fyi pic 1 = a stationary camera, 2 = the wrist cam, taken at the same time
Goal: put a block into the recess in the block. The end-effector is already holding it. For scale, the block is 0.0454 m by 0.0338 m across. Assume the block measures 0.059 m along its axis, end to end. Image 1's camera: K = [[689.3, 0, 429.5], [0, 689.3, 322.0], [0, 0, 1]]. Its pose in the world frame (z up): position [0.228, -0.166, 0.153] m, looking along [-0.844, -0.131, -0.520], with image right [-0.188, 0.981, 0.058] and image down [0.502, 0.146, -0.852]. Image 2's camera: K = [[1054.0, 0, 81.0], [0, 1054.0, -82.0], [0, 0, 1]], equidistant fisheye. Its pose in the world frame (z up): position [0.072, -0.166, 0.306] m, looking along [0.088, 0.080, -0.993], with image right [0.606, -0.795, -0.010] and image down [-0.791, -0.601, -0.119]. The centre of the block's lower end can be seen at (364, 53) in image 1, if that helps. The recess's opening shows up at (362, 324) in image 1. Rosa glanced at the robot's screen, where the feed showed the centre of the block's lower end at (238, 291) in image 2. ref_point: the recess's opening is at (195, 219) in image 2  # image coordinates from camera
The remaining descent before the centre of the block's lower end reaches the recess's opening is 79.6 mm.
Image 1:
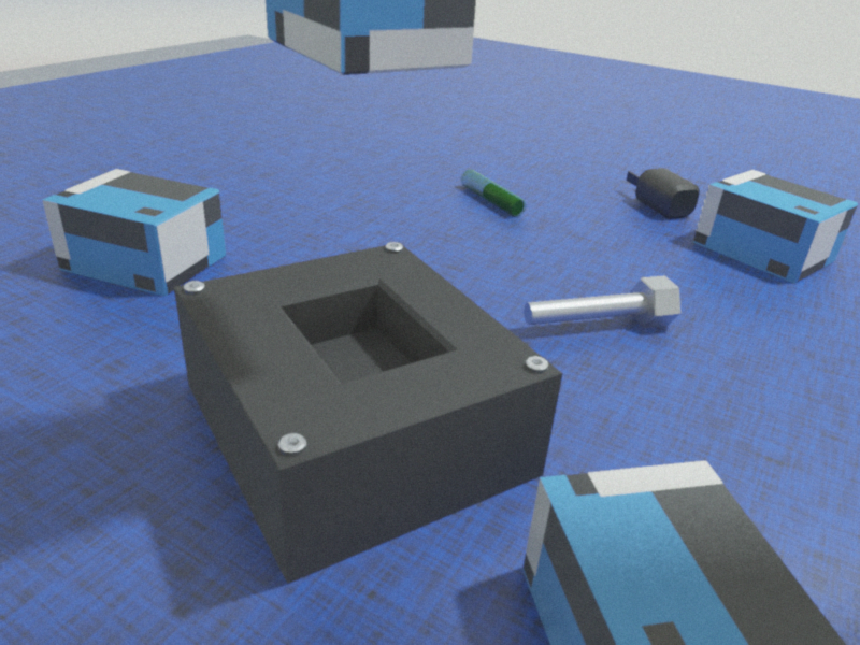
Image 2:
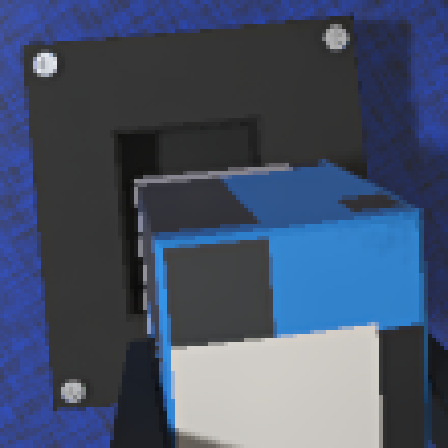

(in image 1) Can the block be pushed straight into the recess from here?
Yes. It's lined up and straight, so slide it straight in.
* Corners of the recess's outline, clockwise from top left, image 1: (280, 302), (377, 280), (451, 348), (342, 380)
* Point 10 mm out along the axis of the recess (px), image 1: (362, 296)
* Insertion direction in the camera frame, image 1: [-0.06, 0.85, 0.52]
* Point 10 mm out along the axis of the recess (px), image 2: (199, 226)
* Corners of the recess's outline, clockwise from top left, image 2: (118, 135), (257, 121), (270, 300), (133, 314)
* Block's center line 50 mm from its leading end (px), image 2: (288, 377)
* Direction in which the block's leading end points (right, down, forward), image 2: [0.01, 0.11, 0.99]
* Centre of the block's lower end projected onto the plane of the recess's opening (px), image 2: (195, 220)
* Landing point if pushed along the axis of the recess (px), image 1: (362, 324)
